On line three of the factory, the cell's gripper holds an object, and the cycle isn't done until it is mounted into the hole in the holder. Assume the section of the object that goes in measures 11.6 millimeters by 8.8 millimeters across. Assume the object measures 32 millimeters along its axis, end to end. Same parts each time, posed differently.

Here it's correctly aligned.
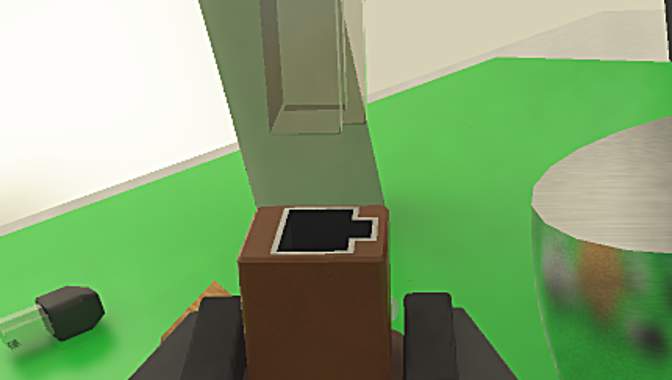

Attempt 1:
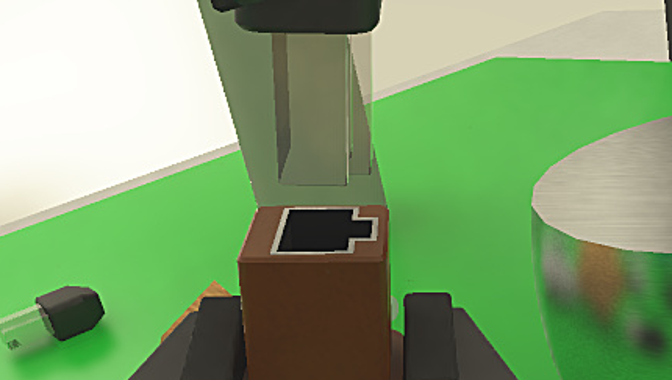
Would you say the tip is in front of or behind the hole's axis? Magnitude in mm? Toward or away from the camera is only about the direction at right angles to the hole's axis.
behind, 1.5 mm

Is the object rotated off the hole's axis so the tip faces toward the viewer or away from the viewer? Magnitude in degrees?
away, 2 degrees

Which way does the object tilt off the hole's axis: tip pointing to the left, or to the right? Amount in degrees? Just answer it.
left, 1 degree

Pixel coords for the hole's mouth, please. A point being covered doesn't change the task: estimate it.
(317, 229)

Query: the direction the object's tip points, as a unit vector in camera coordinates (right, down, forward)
[-0.02, 0.86, 0.52]

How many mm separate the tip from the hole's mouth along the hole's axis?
6.2 mm
